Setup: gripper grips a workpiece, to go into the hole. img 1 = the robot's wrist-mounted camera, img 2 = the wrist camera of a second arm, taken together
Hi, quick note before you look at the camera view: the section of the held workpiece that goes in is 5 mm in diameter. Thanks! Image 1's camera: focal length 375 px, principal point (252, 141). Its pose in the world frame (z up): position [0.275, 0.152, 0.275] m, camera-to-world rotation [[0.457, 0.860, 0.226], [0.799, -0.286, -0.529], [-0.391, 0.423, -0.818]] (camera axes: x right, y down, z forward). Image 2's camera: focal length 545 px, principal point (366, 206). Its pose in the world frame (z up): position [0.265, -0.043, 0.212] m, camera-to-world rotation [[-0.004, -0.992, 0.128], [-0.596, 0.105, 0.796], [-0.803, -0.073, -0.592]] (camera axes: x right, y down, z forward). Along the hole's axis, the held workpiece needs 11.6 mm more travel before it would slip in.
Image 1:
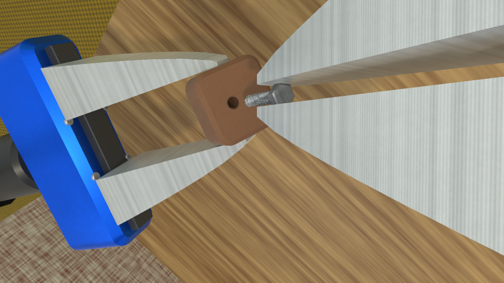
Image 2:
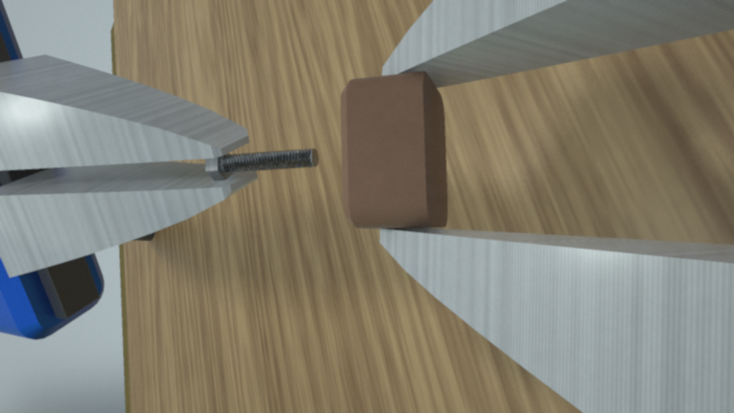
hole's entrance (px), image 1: (233, 102)
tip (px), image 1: (250, 101)
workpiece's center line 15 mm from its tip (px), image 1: (265, 98)
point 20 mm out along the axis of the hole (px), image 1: (251, 99)
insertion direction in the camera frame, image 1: [-0.40, -0.03, 0.92]
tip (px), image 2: (315, 157)
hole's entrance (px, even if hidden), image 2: (355, 158)
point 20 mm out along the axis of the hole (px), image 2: (280, 163)
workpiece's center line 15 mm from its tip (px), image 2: (262, 161)
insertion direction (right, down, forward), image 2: [0.96, -0.04, -0.28]
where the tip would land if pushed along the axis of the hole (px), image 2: (358, 154)
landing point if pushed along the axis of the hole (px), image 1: (239, 102)
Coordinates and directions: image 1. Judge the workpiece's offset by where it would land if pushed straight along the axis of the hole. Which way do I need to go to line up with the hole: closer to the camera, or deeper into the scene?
Closer to the camera.
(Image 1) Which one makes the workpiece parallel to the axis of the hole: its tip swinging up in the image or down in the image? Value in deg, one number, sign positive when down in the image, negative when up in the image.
0
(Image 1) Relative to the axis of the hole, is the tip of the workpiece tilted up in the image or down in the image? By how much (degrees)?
0°
